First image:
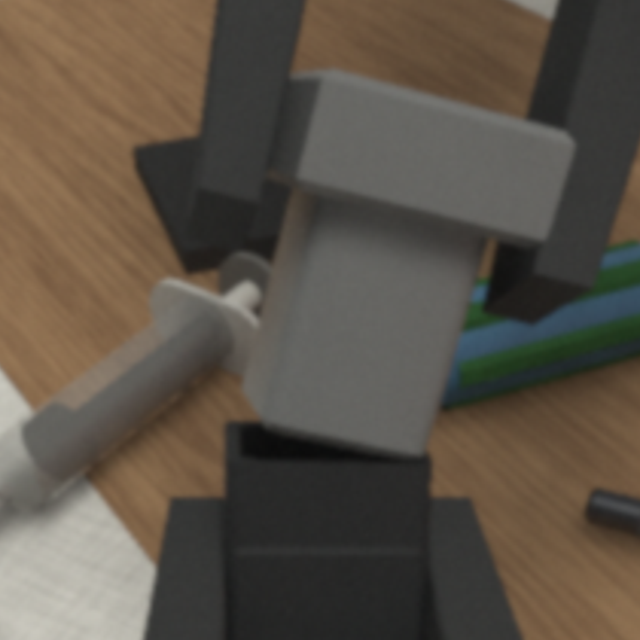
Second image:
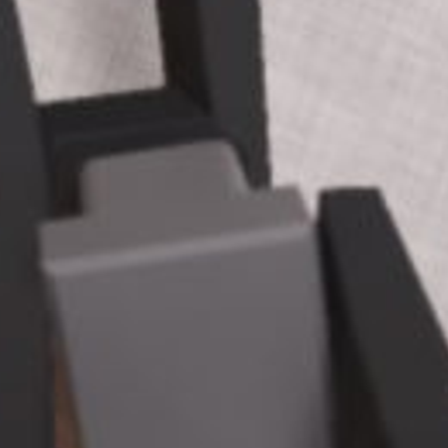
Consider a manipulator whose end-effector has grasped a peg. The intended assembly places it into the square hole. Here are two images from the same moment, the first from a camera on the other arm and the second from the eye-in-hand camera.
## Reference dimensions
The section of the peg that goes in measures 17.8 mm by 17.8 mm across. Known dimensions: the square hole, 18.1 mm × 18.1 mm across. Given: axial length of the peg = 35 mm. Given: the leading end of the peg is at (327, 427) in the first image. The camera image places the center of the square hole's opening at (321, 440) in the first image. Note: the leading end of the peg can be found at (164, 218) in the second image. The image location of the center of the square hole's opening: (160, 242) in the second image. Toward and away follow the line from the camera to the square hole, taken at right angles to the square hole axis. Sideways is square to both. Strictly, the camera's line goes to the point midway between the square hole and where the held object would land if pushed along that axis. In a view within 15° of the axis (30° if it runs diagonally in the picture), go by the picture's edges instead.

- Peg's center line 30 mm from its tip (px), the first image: (405, 147)
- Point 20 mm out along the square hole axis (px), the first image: (325, 257)
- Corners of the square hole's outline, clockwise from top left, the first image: (238, 423), (392, 423), (415, 459), (241, 459)
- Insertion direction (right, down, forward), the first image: [0.00, 0.97, 0.25]
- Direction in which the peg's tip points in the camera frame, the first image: [-0.24, 0.94, 0.25]
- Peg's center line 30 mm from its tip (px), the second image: (190, 342)
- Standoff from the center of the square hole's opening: 2.3 mm
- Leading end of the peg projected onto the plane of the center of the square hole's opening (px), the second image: (158, 210)
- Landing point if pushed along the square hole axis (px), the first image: (327, 448)
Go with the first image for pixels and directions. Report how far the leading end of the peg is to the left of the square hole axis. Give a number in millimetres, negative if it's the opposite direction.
-0.6
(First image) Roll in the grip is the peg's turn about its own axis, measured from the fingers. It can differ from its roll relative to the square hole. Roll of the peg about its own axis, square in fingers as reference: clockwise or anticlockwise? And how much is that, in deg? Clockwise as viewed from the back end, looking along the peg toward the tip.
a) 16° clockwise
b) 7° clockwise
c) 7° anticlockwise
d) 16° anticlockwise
c
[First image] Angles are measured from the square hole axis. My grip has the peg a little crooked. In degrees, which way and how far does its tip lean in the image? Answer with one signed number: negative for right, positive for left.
14°
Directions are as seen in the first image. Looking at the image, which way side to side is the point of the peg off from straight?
Left
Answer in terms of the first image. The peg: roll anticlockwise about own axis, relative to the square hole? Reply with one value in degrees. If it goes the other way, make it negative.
7
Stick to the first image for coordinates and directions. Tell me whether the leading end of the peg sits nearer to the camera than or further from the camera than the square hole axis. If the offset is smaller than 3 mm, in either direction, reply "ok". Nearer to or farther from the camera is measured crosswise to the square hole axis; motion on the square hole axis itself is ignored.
Nearer
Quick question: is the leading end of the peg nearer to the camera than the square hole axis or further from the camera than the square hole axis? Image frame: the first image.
Nearer
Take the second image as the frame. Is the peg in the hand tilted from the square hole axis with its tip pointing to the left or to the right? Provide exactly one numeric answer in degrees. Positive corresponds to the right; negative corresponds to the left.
11
